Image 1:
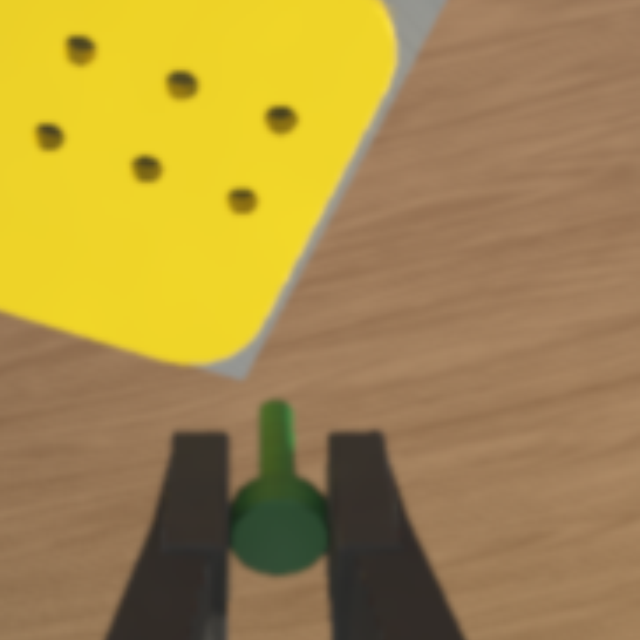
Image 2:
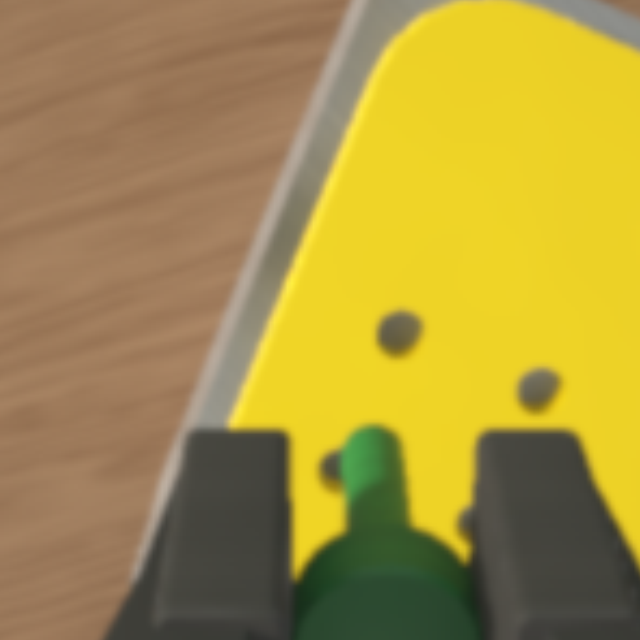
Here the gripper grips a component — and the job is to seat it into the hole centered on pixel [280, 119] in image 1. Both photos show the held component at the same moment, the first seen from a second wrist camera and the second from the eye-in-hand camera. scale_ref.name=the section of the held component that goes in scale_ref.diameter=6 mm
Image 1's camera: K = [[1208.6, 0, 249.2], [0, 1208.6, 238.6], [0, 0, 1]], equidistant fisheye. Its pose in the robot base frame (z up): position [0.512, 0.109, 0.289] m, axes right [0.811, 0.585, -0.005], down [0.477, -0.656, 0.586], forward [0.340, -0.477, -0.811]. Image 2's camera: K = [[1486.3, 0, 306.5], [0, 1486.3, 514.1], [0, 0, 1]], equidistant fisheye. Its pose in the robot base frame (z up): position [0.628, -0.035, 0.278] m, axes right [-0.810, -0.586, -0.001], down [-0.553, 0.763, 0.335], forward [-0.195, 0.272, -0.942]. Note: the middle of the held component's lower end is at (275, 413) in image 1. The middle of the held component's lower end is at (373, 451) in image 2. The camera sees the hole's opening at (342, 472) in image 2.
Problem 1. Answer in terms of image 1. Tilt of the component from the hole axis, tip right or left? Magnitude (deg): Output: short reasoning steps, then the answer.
Tip at (275, 413)
30 mm back along its center line: (279, 526)
If it were straight, that would be at (277, 550)
The difference has a component of 2.1 px right
At about 6.69 px/mm, that's 2.1 / 6.69 = 0.3 mm
Its tail end leans asin(0.3 / 30) = 1° that way, so its tip points left
=> left, 1°
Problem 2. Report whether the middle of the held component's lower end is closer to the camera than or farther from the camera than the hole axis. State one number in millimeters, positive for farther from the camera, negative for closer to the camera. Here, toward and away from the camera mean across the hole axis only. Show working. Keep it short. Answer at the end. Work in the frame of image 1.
Image 1: tip at (275, 413), hole at (280, 119)
Image 2: tip at (373, 451), hole at (342, 472)
Let g be the gap along the axis, d the offset away from image 1's camera, and s the offset to the right in image 1
s ≈ -2.3 mm
In image 1 it looks 49.2 mm out along the axis: 0.5 g + 0.86 d + 0.01 s = 49.2
In image 2 it looks -1.7 mm out along the axis: 0.31 g - 0.95 d - 0.04 s = -1.7
Solving: g = 61.0 mm, d = 21.8 mm
=> 21.8
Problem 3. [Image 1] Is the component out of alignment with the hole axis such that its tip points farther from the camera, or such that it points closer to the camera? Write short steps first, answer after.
If it were straight, the component would be seen about 44° from end-on
It's seen about 34° from end-on
Its tail end leans 44 - 34 = 10° closer to the camera, so its tip points farther from the camera
=> farther
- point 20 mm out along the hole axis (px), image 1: (282, 174)
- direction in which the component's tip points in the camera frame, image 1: [0.00, -0.44, 0.90]
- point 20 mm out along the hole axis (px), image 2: (345, 520)
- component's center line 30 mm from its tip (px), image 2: (385, 626)
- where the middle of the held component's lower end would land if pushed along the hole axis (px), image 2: (354, 319)
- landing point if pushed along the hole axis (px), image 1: (272, 209)
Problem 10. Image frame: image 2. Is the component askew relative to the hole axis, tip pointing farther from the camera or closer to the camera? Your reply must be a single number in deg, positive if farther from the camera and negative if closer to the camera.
-10
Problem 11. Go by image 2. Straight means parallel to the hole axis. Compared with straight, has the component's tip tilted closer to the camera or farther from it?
Closer to the camera.
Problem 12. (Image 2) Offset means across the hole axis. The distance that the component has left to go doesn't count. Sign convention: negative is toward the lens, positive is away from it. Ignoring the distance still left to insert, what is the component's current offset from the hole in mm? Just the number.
-21.4
